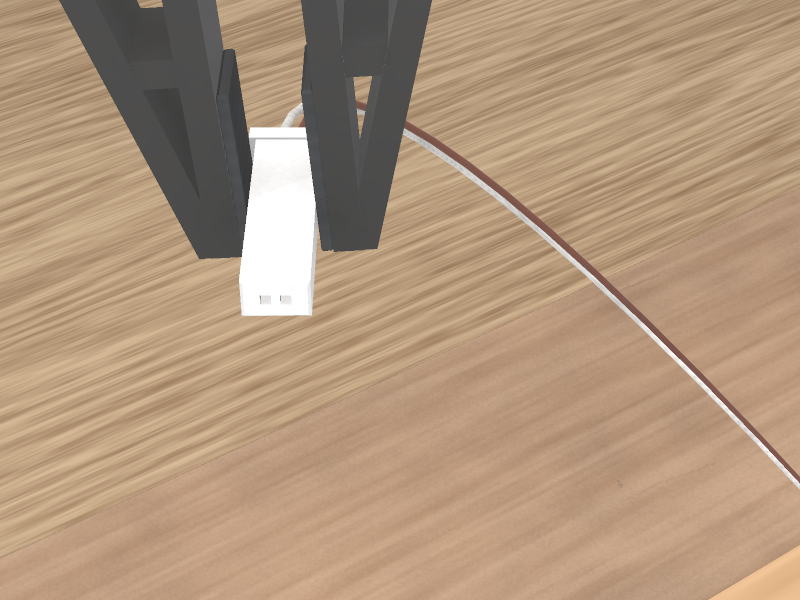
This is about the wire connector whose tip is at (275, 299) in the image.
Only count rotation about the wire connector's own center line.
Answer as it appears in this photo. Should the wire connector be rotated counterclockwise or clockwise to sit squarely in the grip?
Counterclockwise

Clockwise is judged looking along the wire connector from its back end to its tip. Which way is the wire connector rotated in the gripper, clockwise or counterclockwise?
Counterclockwise

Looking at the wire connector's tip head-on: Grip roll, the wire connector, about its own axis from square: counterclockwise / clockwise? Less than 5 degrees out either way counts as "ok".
ok

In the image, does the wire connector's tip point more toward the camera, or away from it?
Toward
